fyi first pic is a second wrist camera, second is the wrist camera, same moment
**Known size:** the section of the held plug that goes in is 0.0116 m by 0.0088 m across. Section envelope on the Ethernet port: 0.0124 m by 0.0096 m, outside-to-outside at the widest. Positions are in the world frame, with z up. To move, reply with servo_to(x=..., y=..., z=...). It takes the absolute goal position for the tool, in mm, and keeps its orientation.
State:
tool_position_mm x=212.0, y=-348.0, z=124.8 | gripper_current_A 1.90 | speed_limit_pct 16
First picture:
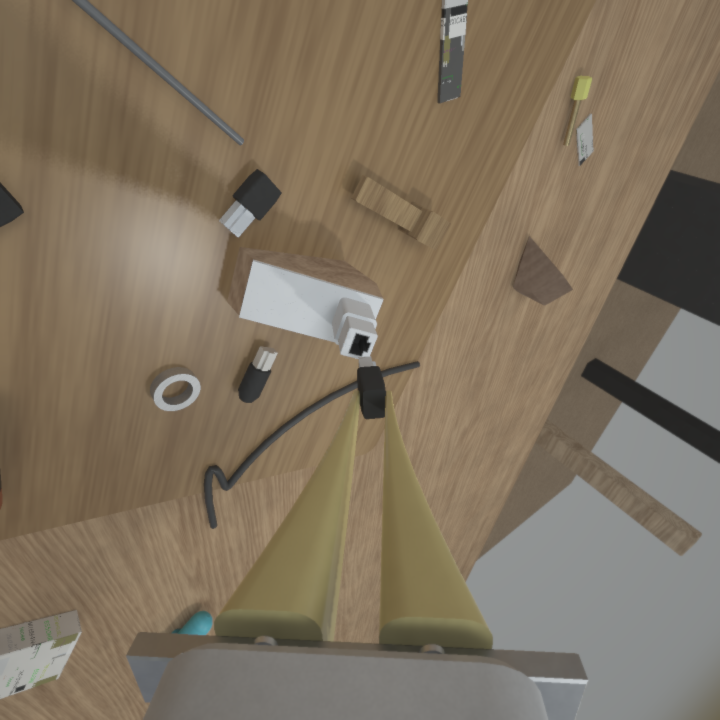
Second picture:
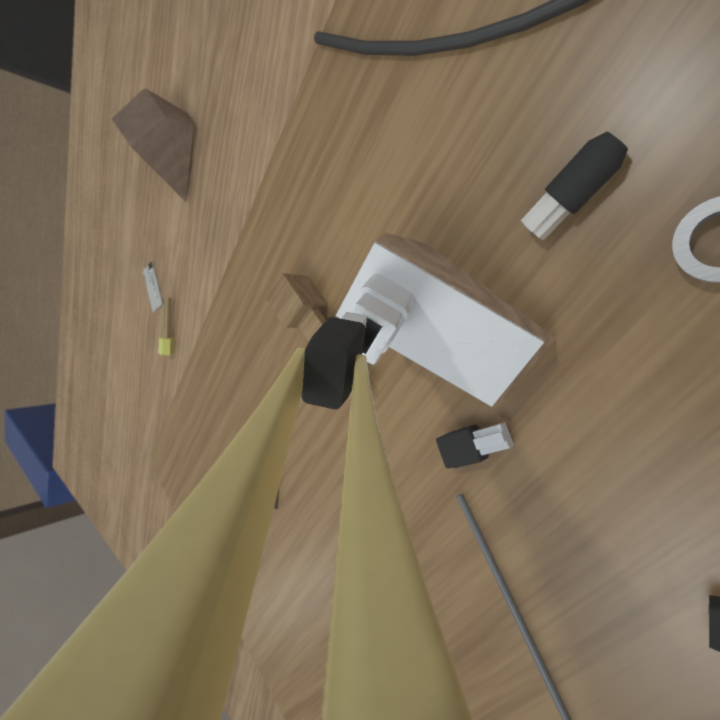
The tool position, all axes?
x=212.0, y=-348.0, z=124.8
